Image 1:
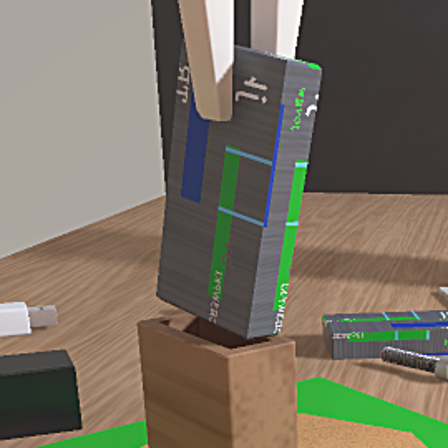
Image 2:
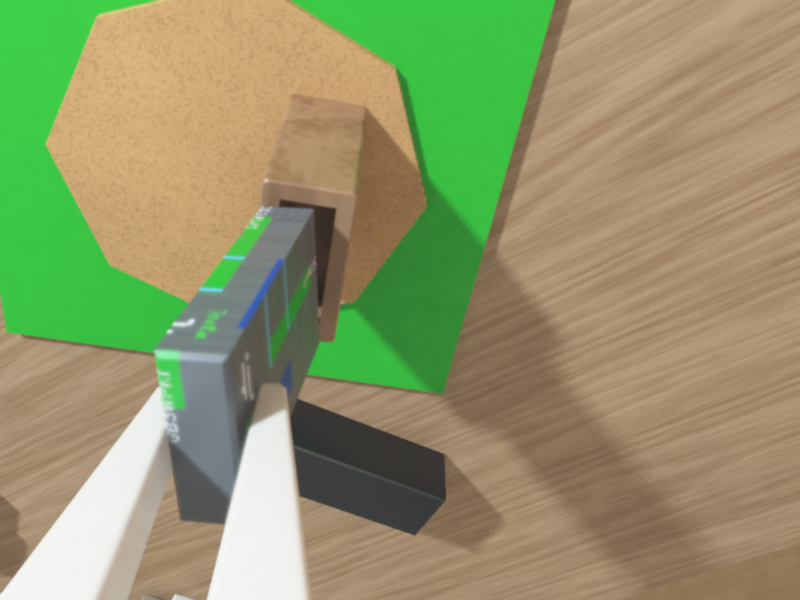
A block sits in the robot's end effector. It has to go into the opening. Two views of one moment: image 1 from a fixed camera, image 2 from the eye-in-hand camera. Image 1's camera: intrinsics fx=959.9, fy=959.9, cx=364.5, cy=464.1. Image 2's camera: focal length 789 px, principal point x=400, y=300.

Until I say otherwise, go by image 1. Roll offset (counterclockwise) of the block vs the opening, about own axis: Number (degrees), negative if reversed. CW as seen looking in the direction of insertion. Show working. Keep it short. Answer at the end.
Across its tip, its midline runs from x=202, y=319 to x=230, y=315
Matched to the opening, that would run from x=200, y=318 to x=232, y=316
So it's rolled about 10° counterclockwise
Answer: 10

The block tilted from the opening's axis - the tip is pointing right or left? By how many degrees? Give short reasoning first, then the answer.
Tip at x=216, y=317
50 mm back along its center line: x=245, y=93
If it were straight, that would be at x=203, y=88
The difference has a component of 41.8 px right
At about 4.71 px/mm, that's 41.8 / 4.71 = 8.9 mm
Its back end leans asin(8.9 / 50) = 10° that way, so its tip points left
Answer: 10° left

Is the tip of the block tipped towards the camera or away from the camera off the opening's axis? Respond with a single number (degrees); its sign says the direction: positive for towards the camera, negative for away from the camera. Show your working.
If it were straight, the block would be seen about 76° from end-on
It's seen about 73° from end-on
Its back end leans 76 - 73 = 3° towards the camera, so its tip points away from the camera
Answer: -3
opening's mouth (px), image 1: x=213, y=330
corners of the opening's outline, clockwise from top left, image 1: x=157, y=321, x=198, y=314, x=273, y=340, x=230, y=349
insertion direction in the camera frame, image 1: [0.00, 0.92, 0.39]
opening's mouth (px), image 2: x=300, y=267
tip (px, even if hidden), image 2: x=292, y=275
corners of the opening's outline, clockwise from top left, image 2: x=279, y=199, x=336, y=208, x=318, y=329, x=267, y=321
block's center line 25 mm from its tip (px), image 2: x=261, y=333
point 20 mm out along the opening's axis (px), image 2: x=288, y=325
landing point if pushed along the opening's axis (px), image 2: x=294, y=267
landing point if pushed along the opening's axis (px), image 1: x=217, y=329
